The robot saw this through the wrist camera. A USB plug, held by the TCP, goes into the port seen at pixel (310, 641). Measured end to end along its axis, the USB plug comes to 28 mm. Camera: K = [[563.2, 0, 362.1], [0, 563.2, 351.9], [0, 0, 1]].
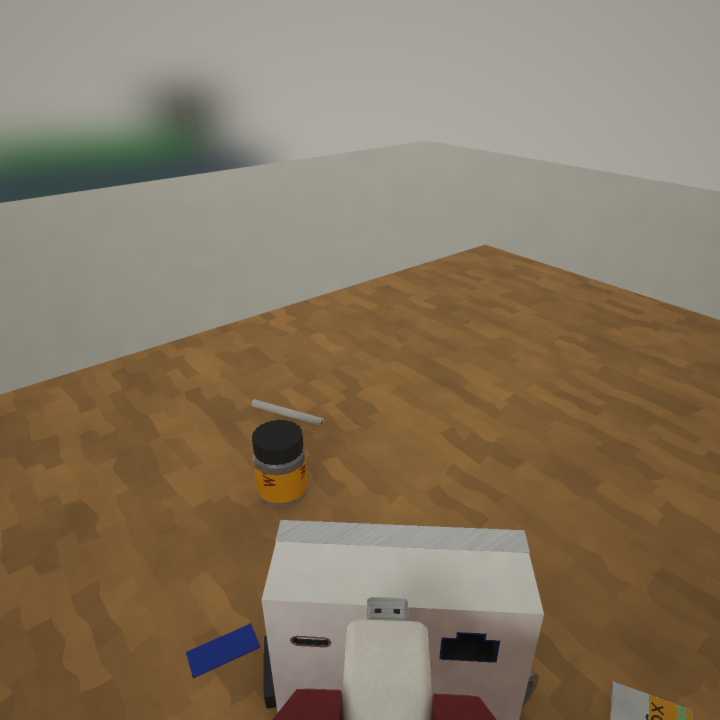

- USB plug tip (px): (387, 600)
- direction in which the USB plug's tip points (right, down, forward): [0.04, -0.47, 0.88]
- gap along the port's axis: 6.1 mm
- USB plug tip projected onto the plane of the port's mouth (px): (388, 575)
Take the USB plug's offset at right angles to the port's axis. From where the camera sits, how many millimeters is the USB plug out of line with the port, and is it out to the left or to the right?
15.7 mm, to the right
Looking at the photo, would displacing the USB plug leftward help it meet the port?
Yes
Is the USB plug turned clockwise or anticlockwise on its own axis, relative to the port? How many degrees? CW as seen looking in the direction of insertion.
0°
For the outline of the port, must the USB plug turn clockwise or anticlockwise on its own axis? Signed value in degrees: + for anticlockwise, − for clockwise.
0
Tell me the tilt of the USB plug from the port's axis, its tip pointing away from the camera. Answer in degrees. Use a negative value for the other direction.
+1
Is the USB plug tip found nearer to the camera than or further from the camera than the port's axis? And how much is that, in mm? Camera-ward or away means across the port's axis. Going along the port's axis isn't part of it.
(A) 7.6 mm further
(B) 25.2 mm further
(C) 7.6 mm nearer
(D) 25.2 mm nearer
D
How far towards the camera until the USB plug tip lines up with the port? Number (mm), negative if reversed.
-25.2
